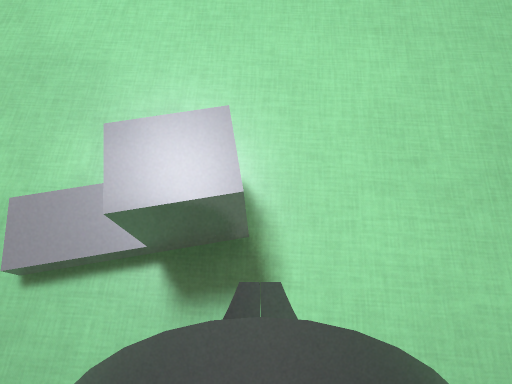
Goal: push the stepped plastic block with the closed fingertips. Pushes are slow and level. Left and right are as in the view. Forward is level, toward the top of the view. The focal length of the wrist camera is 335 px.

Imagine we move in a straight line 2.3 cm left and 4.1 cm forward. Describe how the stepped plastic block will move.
It slides, and turns counterclockwise by about 15° (seen from above).
